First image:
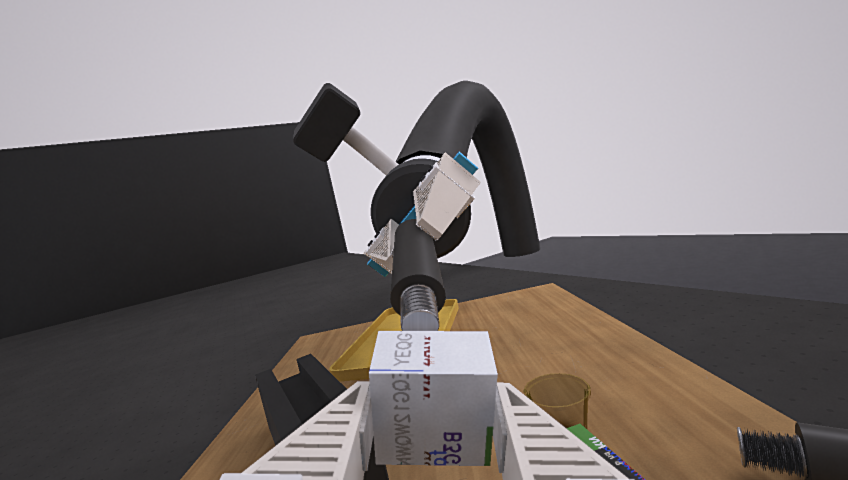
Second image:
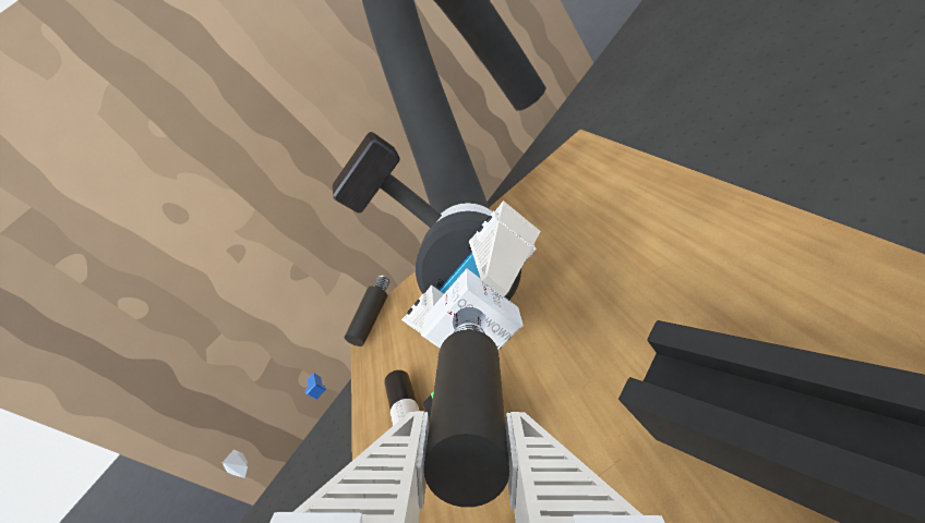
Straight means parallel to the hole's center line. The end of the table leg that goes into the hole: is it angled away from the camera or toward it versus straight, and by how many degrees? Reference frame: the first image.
Away from the camera, 5°
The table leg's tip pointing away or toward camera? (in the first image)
away
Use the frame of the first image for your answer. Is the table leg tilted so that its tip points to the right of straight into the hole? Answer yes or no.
yes
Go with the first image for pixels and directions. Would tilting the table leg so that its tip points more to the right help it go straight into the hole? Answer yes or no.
no
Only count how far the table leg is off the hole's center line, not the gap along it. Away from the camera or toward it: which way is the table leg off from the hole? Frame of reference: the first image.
toward
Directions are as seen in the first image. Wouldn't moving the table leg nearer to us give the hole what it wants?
No
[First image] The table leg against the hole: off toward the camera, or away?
toward the camera
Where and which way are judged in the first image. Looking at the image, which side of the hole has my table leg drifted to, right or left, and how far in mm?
Left, 1.6 mm
